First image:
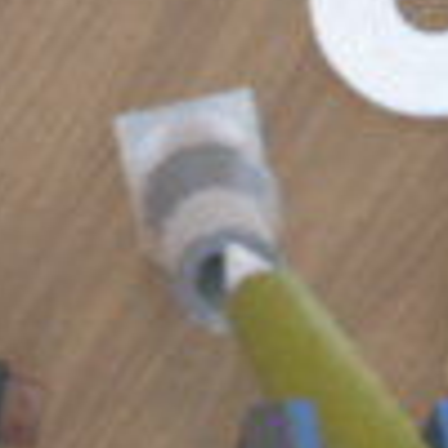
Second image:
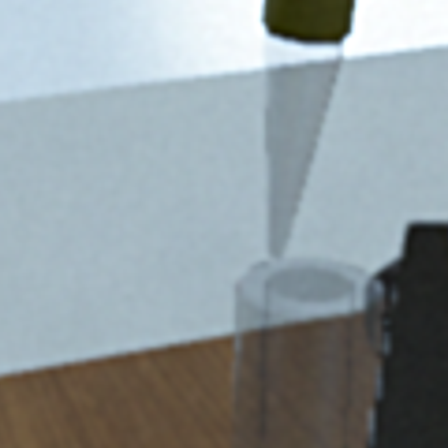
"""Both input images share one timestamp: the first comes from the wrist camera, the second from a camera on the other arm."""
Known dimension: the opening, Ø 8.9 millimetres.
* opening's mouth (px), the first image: [229, 281]
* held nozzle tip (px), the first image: [231, 250]
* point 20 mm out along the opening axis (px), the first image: [242, 324]
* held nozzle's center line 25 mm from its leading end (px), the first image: [270, 312]
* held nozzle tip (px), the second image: [275, 255]
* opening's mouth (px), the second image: [309, 284]
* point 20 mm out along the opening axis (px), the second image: [316, 93]
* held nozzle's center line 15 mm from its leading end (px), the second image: [294, 115]
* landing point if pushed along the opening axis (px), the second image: [274, 270]
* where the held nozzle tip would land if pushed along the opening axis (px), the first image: [230, 247]
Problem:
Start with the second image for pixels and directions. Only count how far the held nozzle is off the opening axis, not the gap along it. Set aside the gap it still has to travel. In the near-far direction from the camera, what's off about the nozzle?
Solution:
It's too far from the camera.
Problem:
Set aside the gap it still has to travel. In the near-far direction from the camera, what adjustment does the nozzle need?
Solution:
Move it nearer the camera.
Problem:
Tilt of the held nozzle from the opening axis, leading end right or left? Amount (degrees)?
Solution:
left, 6 degrees
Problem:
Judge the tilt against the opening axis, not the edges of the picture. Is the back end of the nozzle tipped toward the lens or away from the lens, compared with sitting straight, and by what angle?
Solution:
Away from the lens, 2°
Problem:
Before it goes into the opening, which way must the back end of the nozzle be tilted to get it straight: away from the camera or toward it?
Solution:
The back end must be tilted 2° toward the camera.
